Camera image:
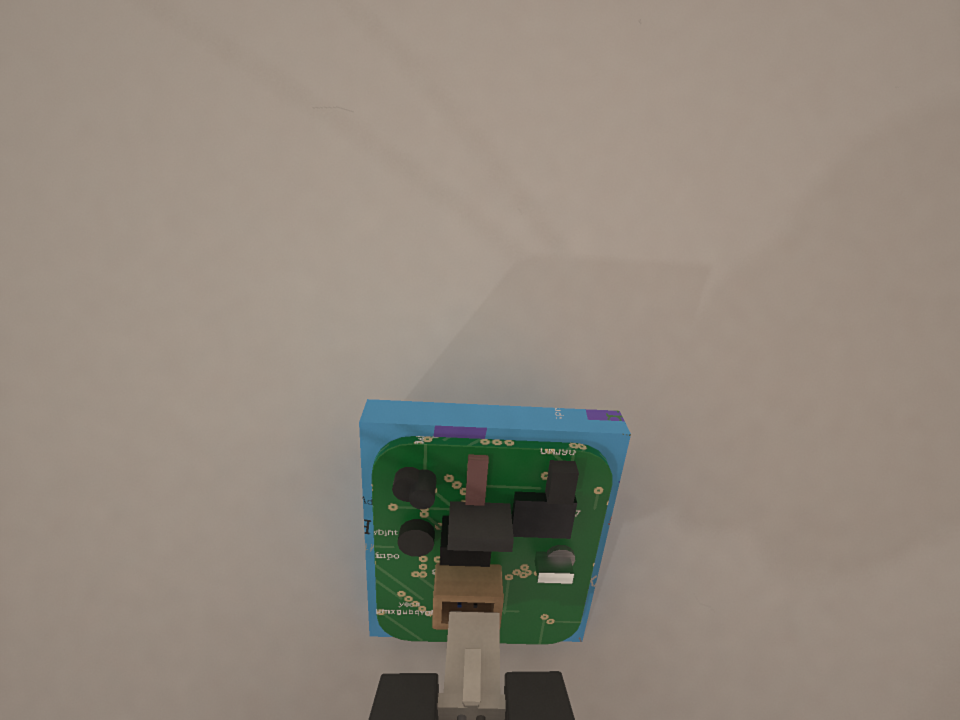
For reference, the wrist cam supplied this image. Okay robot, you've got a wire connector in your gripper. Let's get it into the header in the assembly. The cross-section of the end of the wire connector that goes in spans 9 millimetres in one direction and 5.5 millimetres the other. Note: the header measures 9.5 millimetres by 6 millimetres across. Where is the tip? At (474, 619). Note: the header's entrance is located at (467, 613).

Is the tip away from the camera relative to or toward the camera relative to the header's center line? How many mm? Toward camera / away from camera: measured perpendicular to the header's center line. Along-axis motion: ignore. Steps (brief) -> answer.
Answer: Tip at (474, 619), header at (467, 613)
Gap along the axis ≈ 0.9 mm
Pushed straight in, it lands at (474, 615)
Its miss has a component of 1.9 px away from the camera
Scale that way ≈ 3.65 px/mm
Offset = 1.9 / 3.65 = 0.5 mm
So: away, 0.5 mm
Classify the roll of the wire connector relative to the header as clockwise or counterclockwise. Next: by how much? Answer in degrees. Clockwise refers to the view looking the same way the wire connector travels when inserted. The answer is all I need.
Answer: counterclockwise, 3 degrees
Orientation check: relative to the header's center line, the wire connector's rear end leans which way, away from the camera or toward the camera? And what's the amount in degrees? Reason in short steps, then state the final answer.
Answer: If it were straight, the wire connector would be seen about 53° from end-on
It's seen about 60° from end-on
Its rear end leans 60 - 53 = 7° away from the camera, so its tip points toward the camera
So: away, 7 degrees
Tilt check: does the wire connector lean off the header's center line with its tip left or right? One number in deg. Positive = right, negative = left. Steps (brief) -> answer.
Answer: Tip at (474, 619)
10 mm back along its center line: (472, 677)
If it were straight, that would be at (474, 673)
The difference has a component of 2.2 px left
At about 6.0 px/mm, that's 2.2 / 6.0 = 0.4 mm
Its rear end leans asin(0.4 / 10) = 2° that way, so its tip points right
So: 2
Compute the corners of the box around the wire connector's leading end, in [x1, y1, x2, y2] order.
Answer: [449, 610, 499, 628]
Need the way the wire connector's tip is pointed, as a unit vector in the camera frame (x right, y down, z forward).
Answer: [0.02, -0.54, 0.84]
